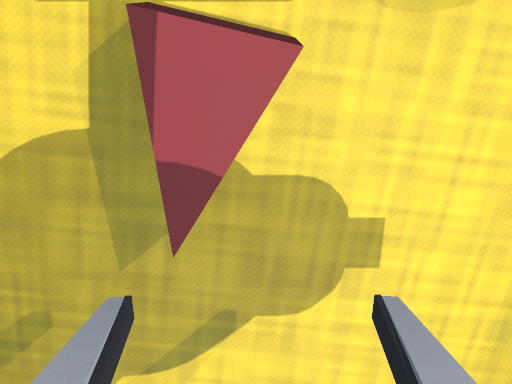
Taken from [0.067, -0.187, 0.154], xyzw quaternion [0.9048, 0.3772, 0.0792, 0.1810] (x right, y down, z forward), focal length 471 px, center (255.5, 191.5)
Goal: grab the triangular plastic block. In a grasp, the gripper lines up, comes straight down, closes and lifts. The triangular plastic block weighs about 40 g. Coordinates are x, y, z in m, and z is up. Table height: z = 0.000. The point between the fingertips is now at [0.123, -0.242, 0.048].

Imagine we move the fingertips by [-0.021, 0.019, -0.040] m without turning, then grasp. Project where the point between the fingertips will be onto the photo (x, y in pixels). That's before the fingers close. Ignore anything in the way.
[250, 160]

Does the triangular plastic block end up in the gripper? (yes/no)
yes
